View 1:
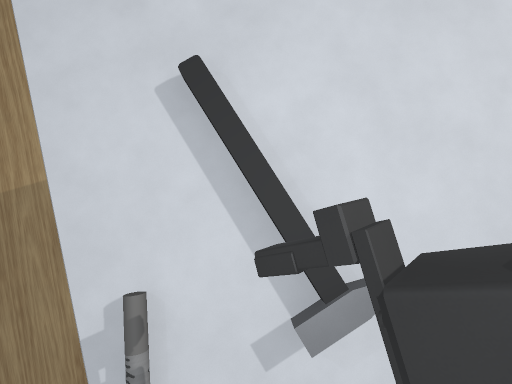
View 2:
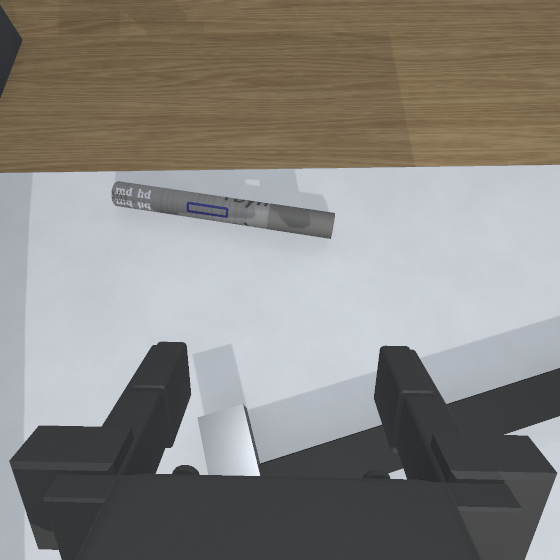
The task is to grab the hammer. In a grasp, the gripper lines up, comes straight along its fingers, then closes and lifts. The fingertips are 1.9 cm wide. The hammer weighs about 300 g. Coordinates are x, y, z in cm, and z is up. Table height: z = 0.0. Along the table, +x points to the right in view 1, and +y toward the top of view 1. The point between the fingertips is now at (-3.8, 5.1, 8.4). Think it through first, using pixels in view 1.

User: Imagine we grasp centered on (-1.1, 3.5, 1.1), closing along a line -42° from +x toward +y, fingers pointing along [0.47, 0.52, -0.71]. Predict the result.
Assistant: Open fingertips: (285, 293) and (350, 353)
Their height above the table: 1.1 cm
Way in: clear.
The fingers overlap it by 2.1 cm from their tips.
Width at the pads: 2.7 cm
Once gripped, the pads press on it head-on.
Weight: about 300 g
Center of mass: (328, 290)
The pads can hold that.
Answer: It's held firmly, and lifts cleanly.
